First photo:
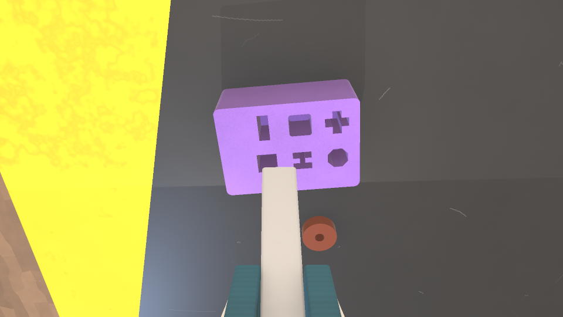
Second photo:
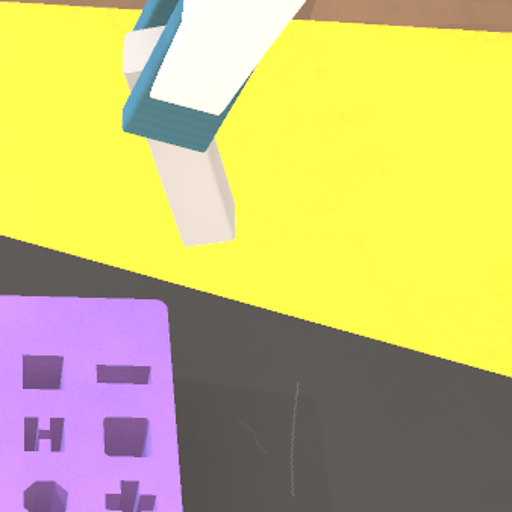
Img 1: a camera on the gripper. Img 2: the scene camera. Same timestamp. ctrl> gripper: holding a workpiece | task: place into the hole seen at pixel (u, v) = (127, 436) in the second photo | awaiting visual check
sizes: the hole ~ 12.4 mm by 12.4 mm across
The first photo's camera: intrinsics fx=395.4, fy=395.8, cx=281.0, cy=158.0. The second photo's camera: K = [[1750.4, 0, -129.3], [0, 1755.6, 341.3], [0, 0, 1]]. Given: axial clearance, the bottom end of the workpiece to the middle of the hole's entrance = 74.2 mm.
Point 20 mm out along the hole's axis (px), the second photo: [135, 392]
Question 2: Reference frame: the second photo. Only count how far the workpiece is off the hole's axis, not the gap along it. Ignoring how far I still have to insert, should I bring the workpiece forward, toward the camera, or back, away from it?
I should bring it forward.
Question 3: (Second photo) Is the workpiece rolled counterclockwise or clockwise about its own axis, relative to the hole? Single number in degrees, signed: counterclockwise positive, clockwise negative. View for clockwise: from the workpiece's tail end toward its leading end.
-4.6
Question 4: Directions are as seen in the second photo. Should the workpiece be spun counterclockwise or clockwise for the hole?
Counterclockwise
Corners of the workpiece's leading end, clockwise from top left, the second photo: [183, 207], [235, 200], [235, 240], [182, 247]
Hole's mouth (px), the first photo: [300, 125]
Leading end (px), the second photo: [209, 223]
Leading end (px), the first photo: [279, 178]
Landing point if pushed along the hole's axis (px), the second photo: [168, 406]
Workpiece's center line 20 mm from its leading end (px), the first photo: [280, 224]
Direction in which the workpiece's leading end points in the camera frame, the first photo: [-0.02, -0.74, 0.68]
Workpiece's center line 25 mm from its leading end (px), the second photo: [185, 152]
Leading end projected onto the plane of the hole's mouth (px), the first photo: [279, 107]
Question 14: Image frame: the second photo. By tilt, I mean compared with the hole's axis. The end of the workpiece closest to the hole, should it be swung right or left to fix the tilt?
It should be swung left.
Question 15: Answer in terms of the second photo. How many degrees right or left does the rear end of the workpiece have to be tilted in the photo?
19.4° right.
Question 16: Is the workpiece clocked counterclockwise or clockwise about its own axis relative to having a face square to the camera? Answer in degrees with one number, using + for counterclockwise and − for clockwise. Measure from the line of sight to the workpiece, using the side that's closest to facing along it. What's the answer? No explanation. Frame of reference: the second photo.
-13.9
